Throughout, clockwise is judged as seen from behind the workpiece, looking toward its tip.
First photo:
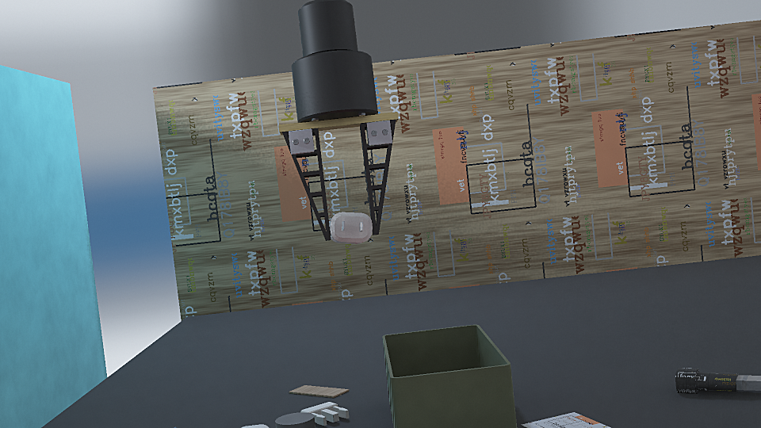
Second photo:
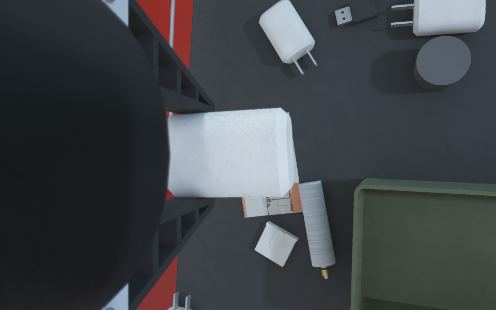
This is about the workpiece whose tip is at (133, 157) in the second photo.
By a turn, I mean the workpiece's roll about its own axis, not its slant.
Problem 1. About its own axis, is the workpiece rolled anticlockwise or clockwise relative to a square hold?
anticlockwise
